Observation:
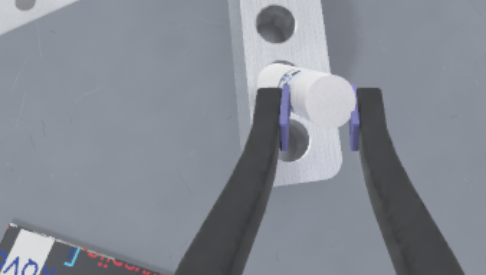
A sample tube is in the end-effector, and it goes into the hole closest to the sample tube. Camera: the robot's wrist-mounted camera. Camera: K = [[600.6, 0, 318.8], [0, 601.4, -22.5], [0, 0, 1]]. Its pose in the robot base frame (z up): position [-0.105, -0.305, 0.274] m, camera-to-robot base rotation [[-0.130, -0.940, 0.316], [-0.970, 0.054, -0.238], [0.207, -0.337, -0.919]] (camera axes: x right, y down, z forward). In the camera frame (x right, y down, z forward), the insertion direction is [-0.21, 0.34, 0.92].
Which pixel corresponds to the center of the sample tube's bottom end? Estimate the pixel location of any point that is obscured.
(275, 82)

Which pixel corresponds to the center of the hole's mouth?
(282, 79)

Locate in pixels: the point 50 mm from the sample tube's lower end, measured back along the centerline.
(315, 96)

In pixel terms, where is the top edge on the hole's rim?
(282, 59)

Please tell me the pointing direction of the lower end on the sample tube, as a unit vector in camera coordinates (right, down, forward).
[-0.30, 0.09, 0.95]

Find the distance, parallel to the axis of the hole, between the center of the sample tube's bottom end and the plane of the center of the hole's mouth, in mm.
Unclear from nearly end-on: about 9 to 35 mm. A side view would help.

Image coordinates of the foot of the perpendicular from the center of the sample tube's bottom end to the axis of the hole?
(290, 70)

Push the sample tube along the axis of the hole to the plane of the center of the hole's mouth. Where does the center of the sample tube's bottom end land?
(268, 91)

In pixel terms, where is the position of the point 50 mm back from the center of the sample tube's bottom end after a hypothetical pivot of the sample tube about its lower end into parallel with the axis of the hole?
(299, 52)

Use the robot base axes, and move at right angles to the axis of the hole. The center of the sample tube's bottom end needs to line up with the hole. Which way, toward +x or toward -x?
+x

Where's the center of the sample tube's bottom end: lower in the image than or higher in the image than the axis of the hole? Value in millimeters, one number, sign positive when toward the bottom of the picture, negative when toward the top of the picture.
4.8

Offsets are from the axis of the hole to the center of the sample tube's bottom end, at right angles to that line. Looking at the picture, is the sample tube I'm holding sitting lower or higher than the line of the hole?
lower

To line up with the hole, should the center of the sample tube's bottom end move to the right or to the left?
Right

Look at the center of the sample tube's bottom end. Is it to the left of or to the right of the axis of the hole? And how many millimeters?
Left, 5.4 mm

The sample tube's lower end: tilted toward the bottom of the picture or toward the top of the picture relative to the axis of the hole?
Up

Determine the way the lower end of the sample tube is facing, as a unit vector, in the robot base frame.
[0.26, 0.07, -0.96]

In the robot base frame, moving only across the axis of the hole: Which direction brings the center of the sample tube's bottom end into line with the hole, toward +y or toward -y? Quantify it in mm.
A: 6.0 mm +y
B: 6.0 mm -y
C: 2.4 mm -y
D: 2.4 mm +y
B

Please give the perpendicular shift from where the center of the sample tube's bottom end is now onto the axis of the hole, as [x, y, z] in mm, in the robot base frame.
[4.0, -6.0, 0.0]

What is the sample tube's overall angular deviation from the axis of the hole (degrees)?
15.5 deg

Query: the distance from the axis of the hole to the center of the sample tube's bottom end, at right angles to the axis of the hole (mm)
7.2 mm
